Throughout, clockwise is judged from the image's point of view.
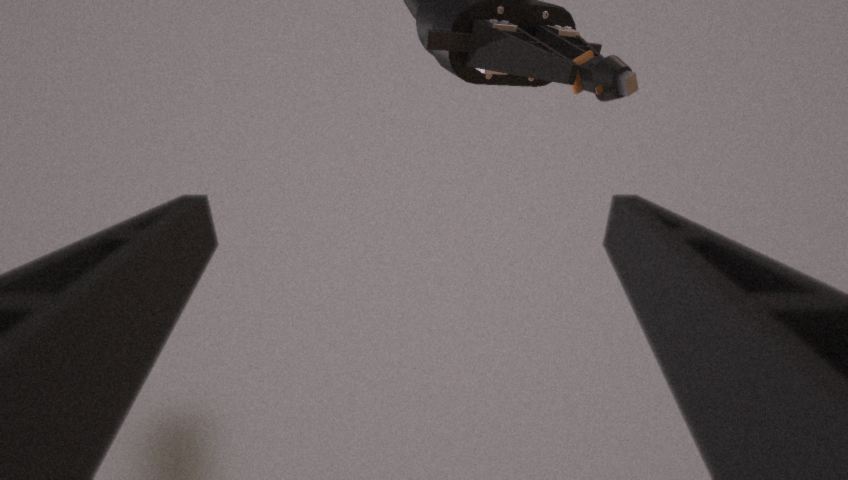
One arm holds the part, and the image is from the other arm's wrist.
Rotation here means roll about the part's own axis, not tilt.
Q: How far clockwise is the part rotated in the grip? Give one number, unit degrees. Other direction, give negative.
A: -31
